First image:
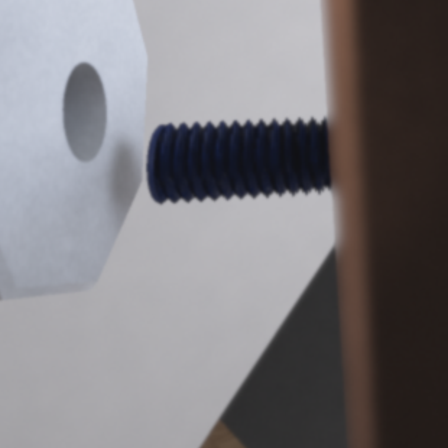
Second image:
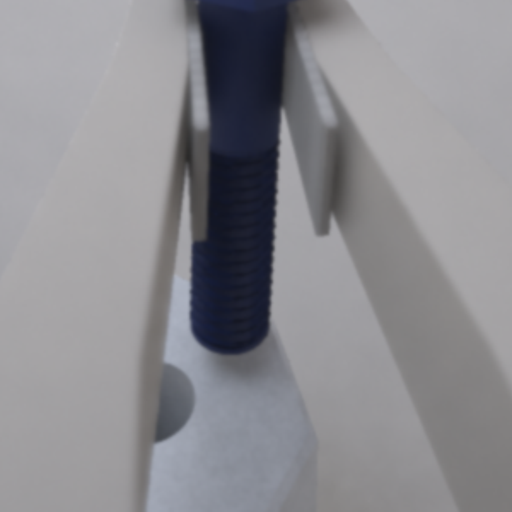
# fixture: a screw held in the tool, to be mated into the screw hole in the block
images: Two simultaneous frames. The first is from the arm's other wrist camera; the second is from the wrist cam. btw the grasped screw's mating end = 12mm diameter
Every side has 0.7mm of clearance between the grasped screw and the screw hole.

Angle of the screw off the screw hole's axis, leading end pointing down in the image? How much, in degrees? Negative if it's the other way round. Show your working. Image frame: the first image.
Leading end at (158, 163)
20 mm back along its center line: (294, 156)
If it were straight, that would be at (294, 151)
The difference has a component of 5.5 px down in the image
At about 6.71 px/mm, that's 5.5 / 6.71 = 0.8 mm
Its tail end leans asin(0.8 / 20) = 2° that way, so its leading end points up in the image
Answer: -2
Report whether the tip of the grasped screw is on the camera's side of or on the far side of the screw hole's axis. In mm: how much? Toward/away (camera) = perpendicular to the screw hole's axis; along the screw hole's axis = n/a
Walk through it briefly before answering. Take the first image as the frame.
The first image: leading end at (158, 163), screw hole at (86, 111)
The second image: leading end at (229, 324), screw hole at (147, 400)
Let g be the gap along the axis, d the offset away from the first image's camera, and s the offset downward in the first image
s ≈ 8.1 mm
In the first image it looks 9.4 mm out along the axis: 0.92 g + 0.39 d - 0.02 s = 9.4
In the second image it looks 12.4 mm across the axis (right is positive): 0.48 d + 0.87 s = 12.4
Solving: g = 5.7 mm, d = 11.2 mm
Answer: far side, 11.2 mm
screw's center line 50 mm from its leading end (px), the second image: (242, 10)
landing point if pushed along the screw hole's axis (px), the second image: (230, 355)
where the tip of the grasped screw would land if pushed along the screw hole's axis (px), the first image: (119, 167)
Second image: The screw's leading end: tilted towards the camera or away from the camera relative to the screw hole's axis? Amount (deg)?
0 deg
